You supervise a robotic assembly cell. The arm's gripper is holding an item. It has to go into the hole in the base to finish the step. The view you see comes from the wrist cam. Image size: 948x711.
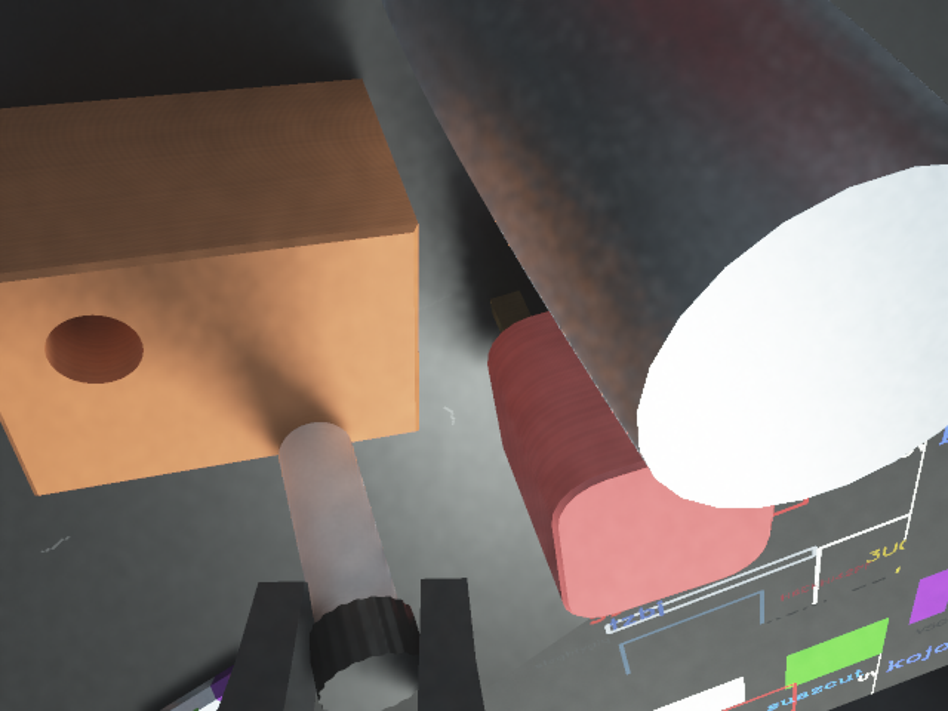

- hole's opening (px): (94, 350)
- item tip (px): (314, 445)
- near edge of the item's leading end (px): (314, 422)
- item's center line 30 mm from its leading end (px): (357, 614)
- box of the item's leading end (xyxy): [281, 422, 346, 467]
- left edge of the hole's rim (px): (45, 354)
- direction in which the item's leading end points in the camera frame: [-0.31, -0.65, 0.69]
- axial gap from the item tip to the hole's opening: 0.4 mm
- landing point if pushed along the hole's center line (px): (313, 443)
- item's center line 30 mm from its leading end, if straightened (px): (345, 617)
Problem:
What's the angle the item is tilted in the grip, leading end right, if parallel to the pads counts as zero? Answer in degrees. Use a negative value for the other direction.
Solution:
-16
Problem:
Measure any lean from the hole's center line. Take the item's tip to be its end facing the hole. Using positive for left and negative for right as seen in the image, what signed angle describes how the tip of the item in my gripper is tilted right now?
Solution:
3°
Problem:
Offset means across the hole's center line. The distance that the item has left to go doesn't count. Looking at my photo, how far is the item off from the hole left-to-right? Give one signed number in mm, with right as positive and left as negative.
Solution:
+27.9 mm
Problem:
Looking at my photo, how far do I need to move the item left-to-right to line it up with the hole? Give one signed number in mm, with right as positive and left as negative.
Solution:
-27.9 mm
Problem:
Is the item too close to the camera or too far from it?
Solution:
Too far
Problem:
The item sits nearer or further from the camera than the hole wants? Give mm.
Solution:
Further, 21.6 mm.
